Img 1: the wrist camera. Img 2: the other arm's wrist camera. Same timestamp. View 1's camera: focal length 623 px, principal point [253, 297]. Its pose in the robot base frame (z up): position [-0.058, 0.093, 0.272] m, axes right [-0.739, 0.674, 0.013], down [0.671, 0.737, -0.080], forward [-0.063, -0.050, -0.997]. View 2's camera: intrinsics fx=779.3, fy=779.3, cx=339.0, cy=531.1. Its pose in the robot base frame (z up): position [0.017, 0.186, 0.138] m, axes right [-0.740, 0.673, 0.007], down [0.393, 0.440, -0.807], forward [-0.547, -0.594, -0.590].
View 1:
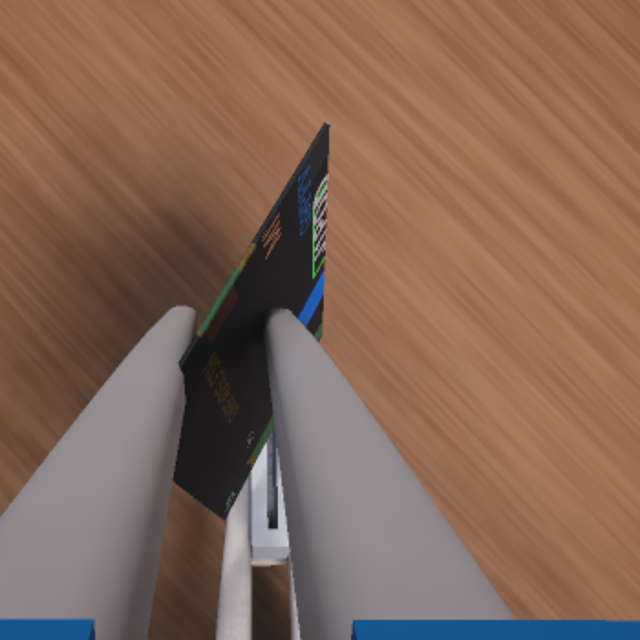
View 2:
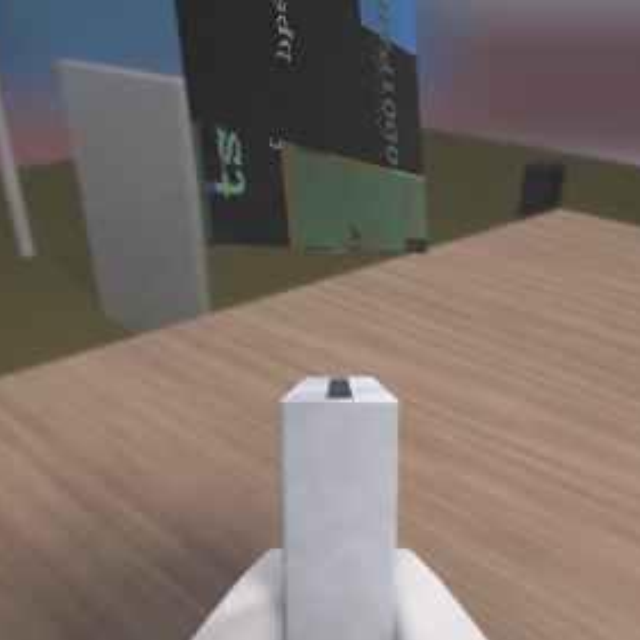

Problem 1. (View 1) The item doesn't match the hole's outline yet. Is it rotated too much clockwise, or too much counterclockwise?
It's rotated too much clockwise.
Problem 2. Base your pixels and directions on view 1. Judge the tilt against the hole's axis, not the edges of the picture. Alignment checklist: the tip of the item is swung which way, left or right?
right
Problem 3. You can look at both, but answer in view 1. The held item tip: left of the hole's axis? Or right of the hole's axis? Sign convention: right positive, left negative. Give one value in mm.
0.9
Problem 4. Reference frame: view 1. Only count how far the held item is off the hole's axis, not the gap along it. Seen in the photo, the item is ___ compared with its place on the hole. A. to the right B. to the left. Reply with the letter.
A
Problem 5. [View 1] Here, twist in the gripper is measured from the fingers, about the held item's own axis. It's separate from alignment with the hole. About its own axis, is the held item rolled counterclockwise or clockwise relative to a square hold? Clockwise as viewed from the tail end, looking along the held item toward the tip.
Clockwise
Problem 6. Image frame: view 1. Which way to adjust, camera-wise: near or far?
Far.
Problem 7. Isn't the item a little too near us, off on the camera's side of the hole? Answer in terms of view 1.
Yes
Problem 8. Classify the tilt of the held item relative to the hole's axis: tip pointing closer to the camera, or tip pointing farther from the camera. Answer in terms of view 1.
Farther
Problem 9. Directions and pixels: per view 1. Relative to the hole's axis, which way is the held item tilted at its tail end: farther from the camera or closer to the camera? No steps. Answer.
Closer
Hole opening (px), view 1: [271, 425]
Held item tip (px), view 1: [274, 422]
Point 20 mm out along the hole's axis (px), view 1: [273, 403]
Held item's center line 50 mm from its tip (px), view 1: [259, 357]
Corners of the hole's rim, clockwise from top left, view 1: [265, 335], [274, 335], [278, 529], [267, 529]
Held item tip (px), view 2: [342, 249]
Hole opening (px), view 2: [339, 385]
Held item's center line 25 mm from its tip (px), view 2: [322, 23]
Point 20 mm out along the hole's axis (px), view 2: [339, 228]
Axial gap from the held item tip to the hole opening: 17.0 mm
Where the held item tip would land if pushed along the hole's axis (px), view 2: [342, 387]
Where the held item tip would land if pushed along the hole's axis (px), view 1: [272, 439]
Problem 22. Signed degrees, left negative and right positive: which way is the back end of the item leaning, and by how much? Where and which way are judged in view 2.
-5°
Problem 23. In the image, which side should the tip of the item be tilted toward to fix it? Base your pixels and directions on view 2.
Left
